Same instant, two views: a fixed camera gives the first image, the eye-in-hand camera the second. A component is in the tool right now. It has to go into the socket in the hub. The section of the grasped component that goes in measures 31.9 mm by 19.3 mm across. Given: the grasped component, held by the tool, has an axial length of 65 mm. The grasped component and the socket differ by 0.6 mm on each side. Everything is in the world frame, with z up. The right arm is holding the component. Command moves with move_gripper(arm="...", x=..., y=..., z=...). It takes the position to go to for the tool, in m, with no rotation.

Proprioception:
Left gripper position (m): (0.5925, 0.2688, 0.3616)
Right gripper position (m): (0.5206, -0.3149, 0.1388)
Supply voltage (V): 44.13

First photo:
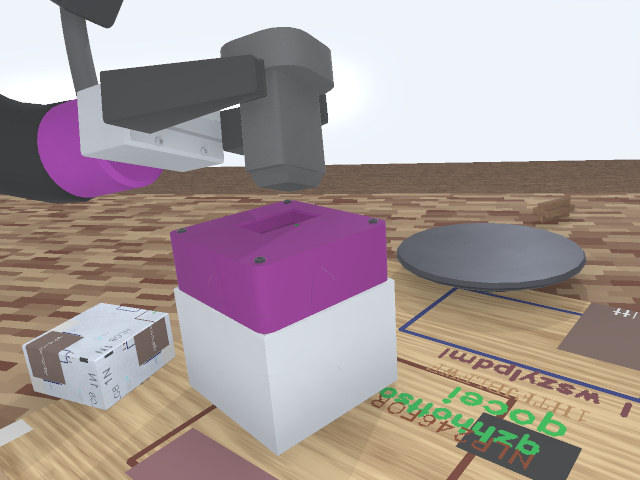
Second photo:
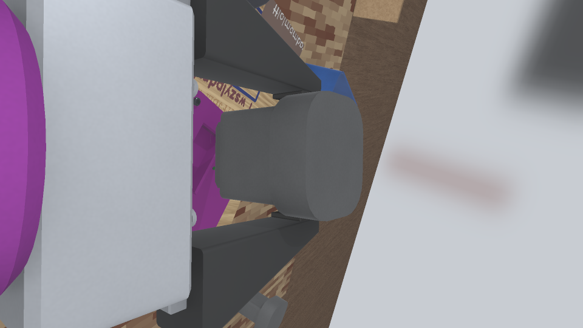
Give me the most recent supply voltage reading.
44.13 V
